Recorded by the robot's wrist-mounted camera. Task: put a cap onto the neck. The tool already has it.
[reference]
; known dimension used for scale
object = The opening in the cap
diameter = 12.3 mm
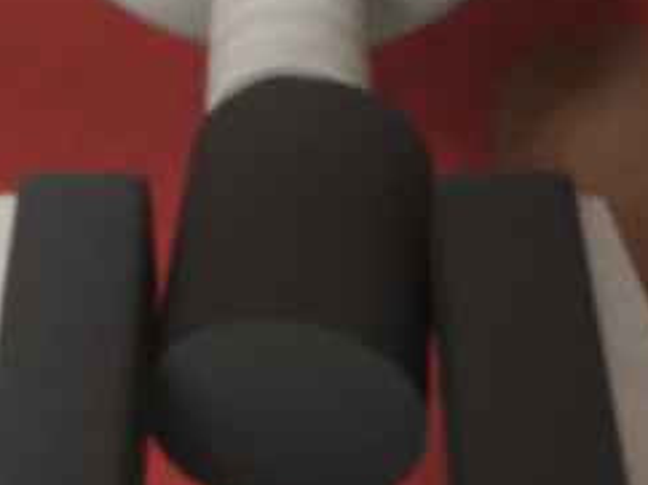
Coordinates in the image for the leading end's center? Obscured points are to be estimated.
(311, 169)

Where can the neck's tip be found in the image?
(289, 124)

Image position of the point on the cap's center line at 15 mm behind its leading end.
(290, 353)

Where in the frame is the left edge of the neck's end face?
(206, 125)

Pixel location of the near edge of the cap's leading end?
(310, 73)

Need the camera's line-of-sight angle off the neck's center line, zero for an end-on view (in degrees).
44 degrees

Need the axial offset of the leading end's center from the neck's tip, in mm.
4.5 mm

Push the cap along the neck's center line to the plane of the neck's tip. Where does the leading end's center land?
(310, 117)

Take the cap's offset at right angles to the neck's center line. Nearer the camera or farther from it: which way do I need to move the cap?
Farther from it.

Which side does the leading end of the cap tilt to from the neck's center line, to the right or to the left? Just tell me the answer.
Right

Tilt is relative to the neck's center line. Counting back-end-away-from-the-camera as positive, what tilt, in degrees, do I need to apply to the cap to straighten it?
4 degrees

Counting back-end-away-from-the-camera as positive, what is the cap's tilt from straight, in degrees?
-4 degrees
